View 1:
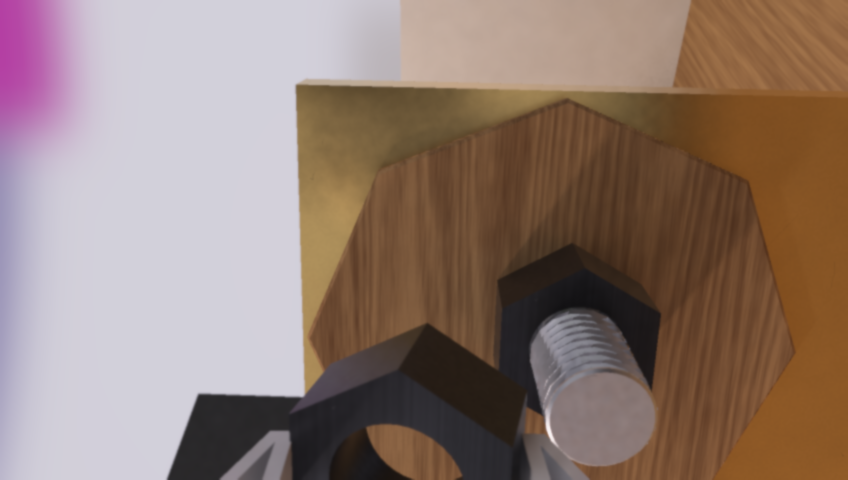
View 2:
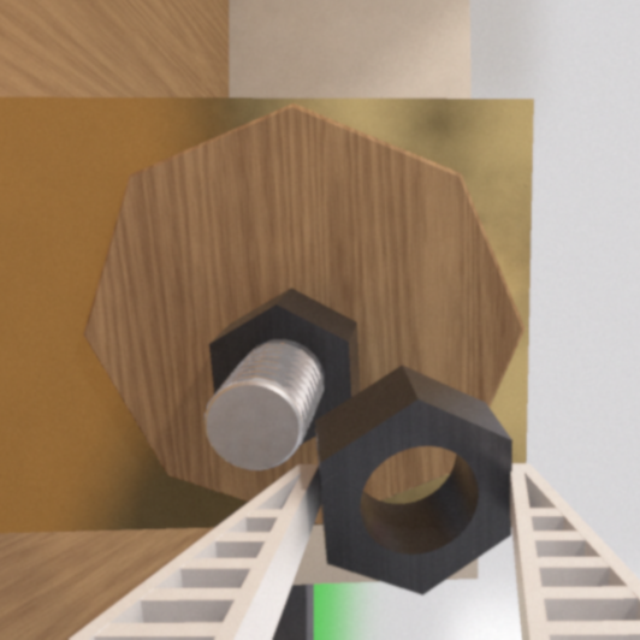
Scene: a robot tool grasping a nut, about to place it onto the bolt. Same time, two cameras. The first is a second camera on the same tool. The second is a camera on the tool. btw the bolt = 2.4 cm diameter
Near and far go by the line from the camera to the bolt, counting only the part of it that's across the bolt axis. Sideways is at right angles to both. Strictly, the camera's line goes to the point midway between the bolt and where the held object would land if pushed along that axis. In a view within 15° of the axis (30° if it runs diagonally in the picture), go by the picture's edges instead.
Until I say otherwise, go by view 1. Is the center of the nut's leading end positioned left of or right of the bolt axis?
left
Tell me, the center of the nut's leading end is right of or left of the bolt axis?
left
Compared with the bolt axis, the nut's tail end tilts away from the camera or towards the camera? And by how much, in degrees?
2.9° towards
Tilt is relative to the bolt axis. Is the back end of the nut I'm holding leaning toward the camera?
Yes.
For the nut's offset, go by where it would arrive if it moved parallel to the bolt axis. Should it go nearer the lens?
No
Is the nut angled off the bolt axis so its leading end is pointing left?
no
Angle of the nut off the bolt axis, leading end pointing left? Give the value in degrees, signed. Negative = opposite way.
-11.8
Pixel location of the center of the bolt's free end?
[602, 419]
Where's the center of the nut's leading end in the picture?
[425, 427]
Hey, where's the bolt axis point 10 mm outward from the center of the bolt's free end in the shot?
[611, 446]
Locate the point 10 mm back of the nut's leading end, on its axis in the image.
[411, 455]
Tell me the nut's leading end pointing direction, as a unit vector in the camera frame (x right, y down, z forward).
[0.24, -0.28, 0.93]
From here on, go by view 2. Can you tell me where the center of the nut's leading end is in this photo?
[404, 455]
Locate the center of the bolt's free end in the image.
[253, 427]
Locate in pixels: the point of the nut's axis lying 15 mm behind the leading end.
[416, 488]
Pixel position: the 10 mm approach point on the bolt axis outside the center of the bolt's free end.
[241, 446]
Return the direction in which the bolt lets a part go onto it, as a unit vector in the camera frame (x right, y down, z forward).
[-0.05, -0.26, 0.96]
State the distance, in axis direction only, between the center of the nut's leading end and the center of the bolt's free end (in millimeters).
10.5
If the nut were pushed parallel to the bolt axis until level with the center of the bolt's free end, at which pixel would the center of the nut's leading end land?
[406, 436]
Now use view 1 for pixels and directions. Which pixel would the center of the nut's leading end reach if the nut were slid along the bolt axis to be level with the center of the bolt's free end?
[426, 400]
